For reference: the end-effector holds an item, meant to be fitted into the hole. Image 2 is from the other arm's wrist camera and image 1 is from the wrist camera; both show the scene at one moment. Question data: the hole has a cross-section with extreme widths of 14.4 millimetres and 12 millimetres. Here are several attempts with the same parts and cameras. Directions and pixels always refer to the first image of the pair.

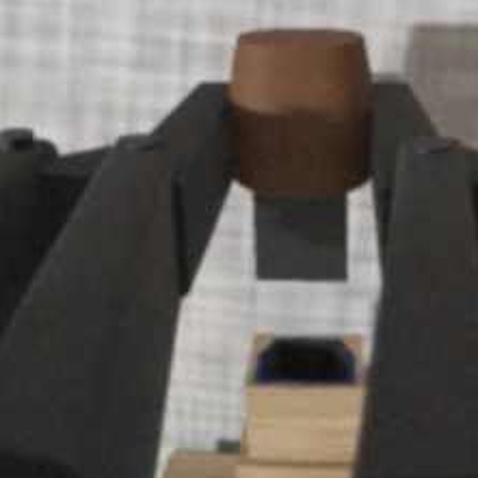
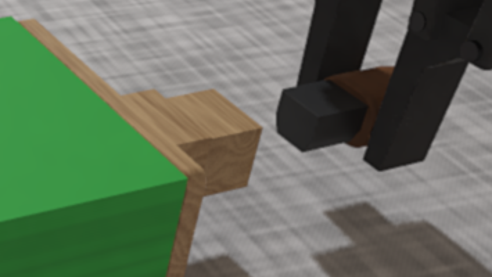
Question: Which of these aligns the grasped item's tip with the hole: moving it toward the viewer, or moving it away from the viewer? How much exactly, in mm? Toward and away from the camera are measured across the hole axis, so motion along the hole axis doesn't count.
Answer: 0 mm
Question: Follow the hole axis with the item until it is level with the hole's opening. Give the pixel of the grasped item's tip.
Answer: (305, 360)

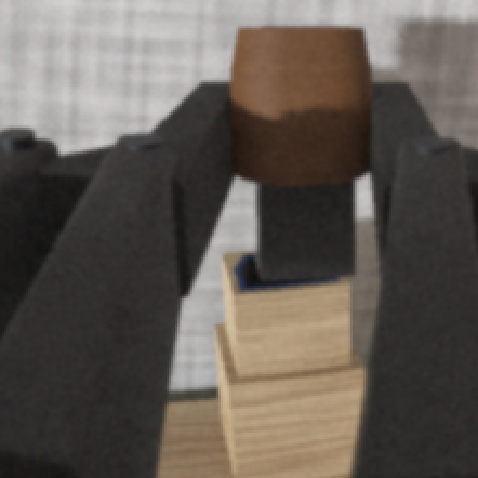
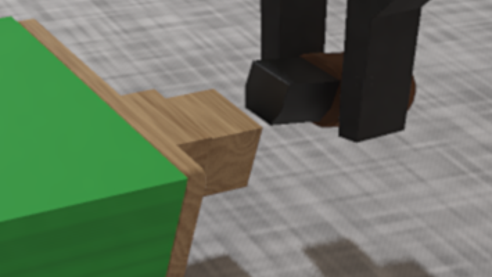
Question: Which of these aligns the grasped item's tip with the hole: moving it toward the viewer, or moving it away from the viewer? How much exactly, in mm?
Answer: 11 mm away
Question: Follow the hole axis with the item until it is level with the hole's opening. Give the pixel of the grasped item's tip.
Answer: (303, 297)
